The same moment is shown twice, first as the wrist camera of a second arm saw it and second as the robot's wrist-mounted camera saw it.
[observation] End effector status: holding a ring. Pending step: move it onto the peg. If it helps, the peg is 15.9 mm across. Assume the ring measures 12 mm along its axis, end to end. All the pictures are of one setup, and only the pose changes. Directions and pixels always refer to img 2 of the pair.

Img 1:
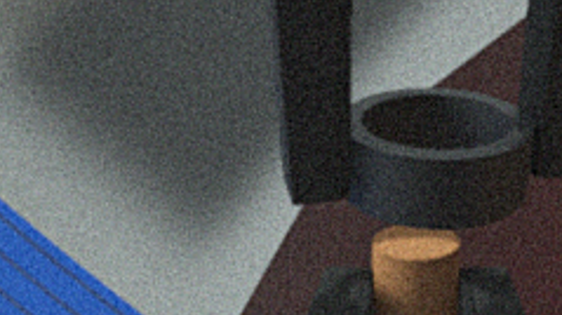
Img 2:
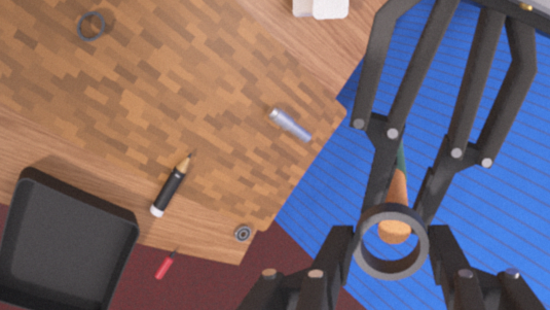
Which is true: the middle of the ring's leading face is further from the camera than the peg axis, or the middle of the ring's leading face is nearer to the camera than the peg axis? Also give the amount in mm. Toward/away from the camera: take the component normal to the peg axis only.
4.6 mm nearer
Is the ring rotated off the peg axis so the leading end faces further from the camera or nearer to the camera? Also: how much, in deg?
6.4° further
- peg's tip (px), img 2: (394, 230)

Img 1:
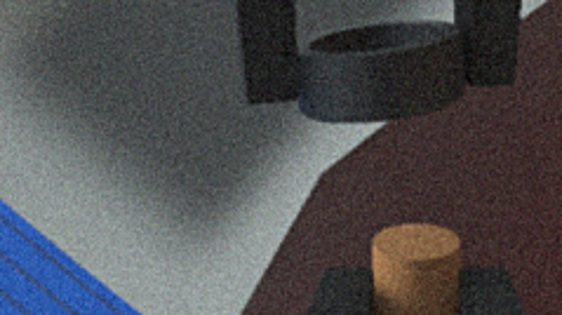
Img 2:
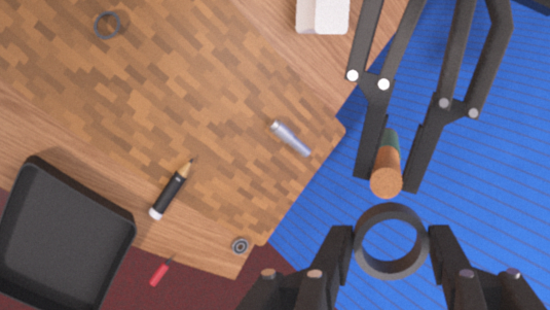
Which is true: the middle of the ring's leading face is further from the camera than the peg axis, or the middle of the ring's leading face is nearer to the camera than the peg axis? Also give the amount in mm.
17.8 mm further
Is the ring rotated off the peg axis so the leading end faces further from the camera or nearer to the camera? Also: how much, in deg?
0.3° further
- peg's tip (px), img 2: (386, 183)

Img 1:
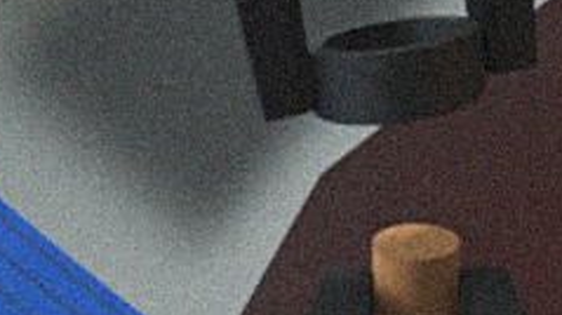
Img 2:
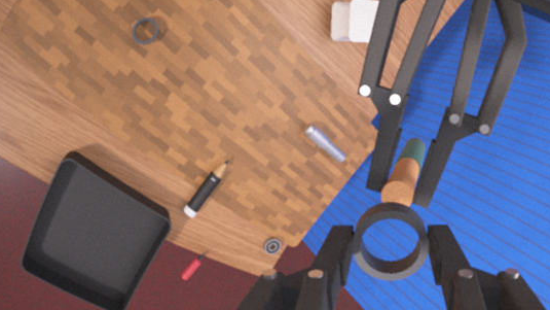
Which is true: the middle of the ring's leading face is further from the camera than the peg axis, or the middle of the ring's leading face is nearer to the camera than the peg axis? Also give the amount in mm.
10.4 mm further
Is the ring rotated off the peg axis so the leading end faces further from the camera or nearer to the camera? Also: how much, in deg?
2.6° further
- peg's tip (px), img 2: (396, 196)

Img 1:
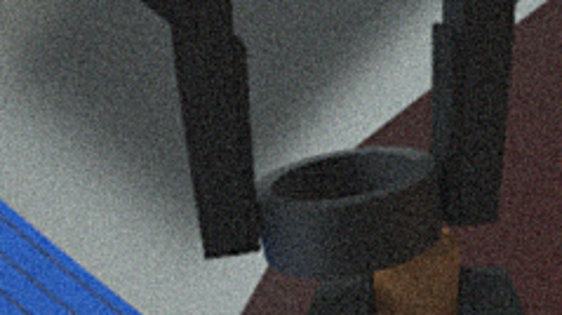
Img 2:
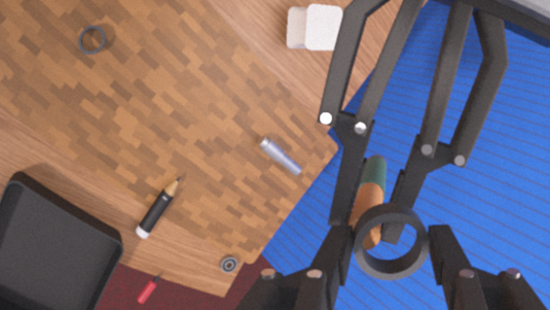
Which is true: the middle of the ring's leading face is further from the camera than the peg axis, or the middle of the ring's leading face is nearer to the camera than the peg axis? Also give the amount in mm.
2.0 mm nearer
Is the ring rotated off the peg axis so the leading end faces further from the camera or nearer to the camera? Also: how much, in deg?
3.0° nearer
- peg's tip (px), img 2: (362, 235)

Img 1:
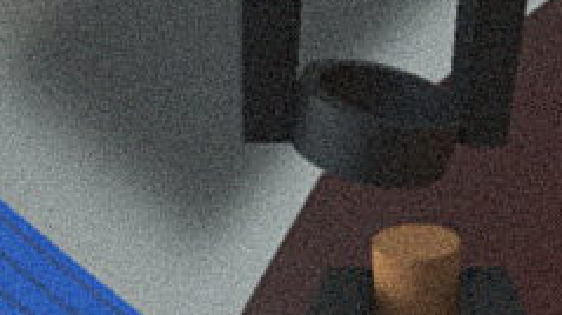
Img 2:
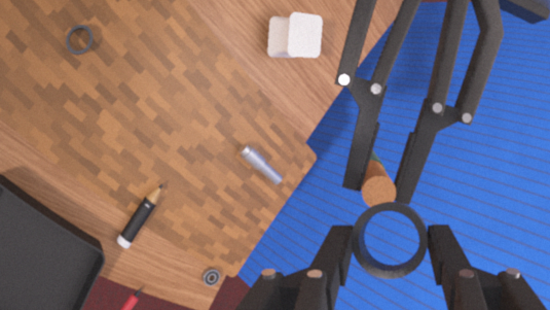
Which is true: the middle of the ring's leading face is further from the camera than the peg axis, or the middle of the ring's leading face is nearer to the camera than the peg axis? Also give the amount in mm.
18.3 mm further
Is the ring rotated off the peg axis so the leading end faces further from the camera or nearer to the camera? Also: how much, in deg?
14.9° further
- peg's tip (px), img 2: (379, 192)

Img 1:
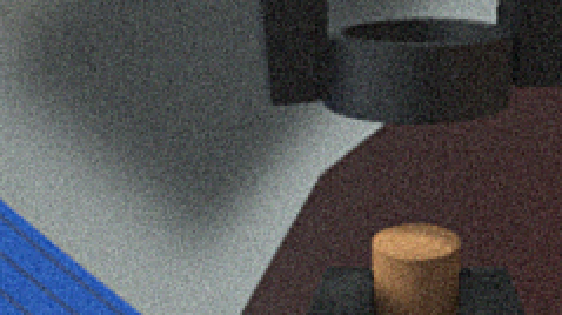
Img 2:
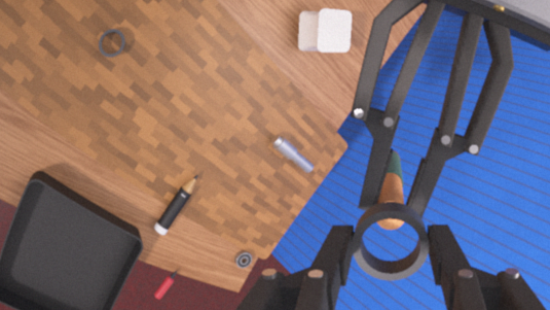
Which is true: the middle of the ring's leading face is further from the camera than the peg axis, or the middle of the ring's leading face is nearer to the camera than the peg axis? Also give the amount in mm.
0.0 mm
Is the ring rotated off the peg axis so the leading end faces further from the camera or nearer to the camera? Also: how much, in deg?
0.0°
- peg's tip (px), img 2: (390, 215)
